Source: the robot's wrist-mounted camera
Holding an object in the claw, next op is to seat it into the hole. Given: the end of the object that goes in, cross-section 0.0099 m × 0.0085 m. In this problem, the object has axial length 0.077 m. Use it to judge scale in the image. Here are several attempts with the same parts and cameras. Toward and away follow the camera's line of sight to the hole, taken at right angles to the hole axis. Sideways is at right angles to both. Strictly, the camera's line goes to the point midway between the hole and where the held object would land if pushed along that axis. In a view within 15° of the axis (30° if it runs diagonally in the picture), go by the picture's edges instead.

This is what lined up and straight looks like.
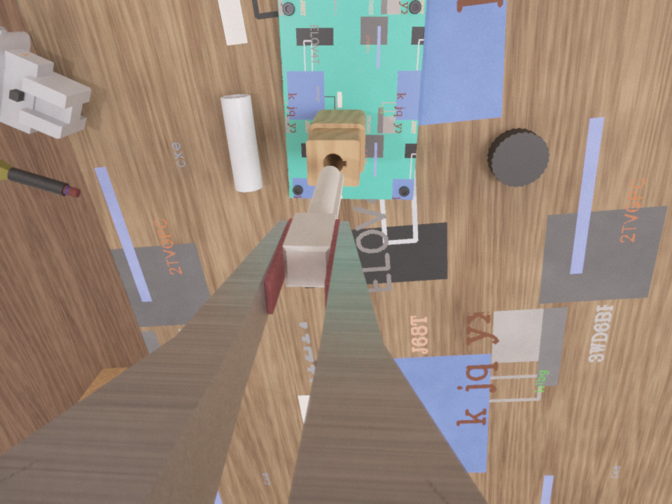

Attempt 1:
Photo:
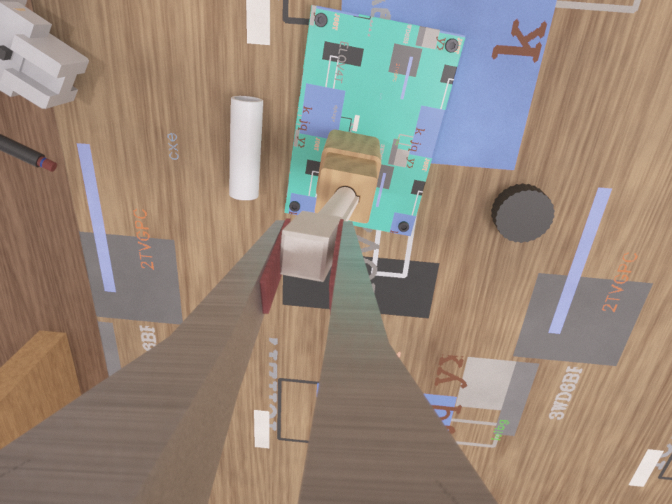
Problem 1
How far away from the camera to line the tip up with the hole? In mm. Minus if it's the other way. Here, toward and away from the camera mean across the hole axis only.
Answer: 0
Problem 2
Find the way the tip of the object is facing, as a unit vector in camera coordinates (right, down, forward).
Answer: [0.16, -0.31, 0.94]
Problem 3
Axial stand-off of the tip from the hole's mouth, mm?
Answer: 1 mm

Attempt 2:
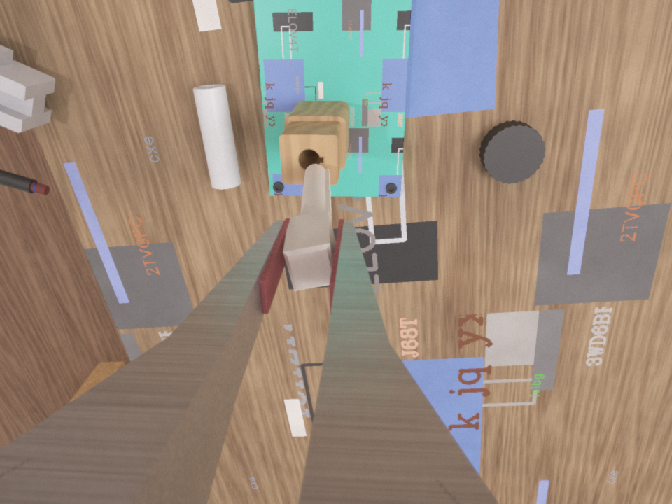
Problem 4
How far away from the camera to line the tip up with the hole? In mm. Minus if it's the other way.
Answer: -4
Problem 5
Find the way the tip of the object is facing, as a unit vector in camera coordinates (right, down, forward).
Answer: [-0.03, -0.47, 0.88]
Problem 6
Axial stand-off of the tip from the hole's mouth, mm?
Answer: 2 mm

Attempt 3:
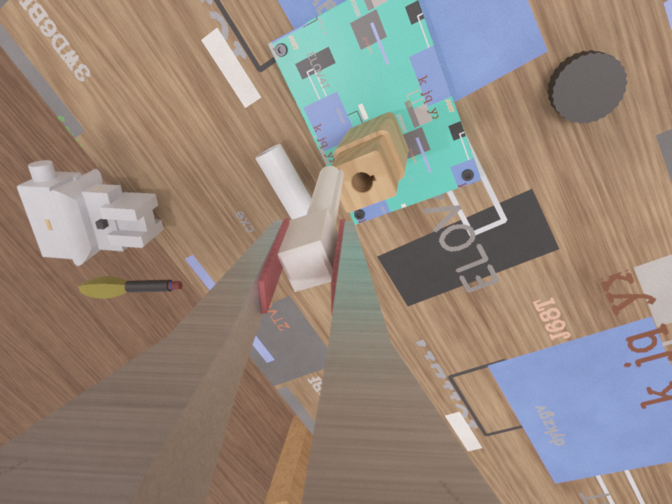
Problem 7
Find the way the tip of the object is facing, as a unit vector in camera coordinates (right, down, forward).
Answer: [0.07, -0.45, 0.89]
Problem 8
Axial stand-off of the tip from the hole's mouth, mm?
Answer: 3 mm

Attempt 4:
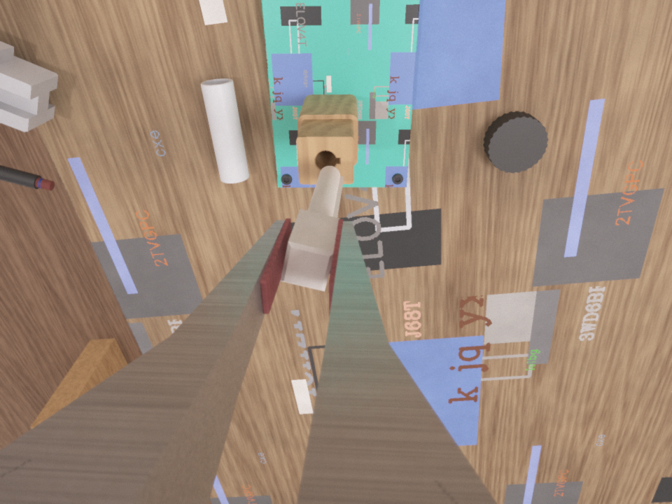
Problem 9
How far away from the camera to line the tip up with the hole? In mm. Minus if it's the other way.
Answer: -4
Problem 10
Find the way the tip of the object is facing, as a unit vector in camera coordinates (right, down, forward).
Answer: [0.07, -0.45, 0.89]
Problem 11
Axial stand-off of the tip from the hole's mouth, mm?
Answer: 6 mm

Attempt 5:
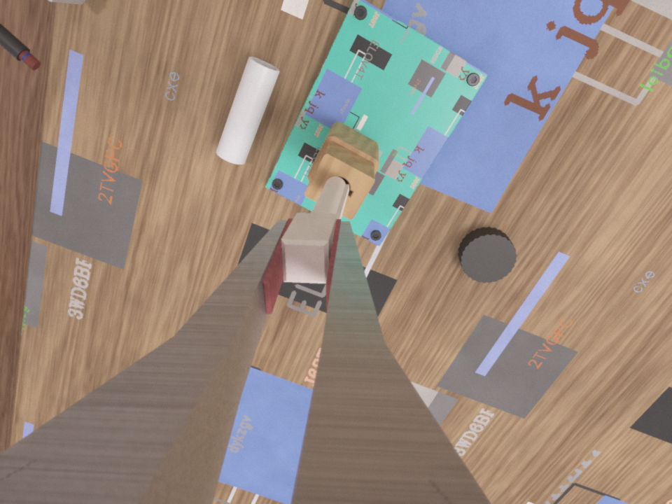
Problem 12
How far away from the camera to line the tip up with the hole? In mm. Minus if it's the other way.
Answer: 1
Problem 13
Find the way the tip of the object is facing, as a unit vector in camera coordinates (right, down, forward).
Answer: [0.10, -0.38, 0.92]
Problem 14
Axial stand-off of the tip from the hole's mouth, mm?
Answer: 1 mm

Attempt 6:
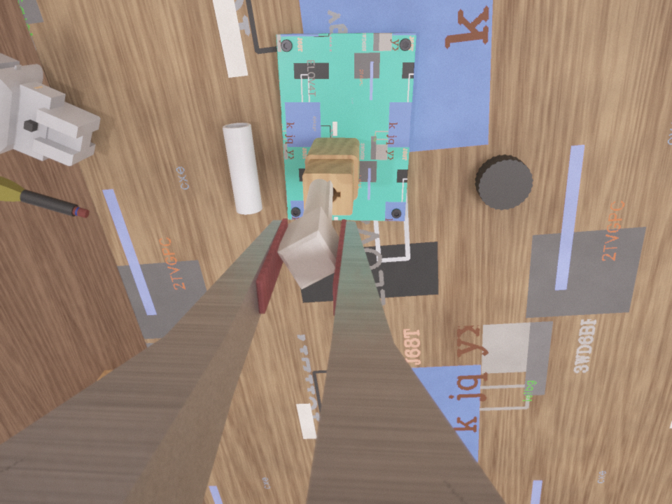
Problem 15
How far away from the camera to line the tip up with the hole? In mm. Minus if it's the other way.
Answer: 11
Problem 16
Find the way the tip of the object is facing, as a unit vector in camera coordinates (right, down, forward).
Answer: [0.00, -0.37, 0.93]
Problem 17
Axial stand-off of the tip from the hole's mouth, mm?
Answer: 25 mm
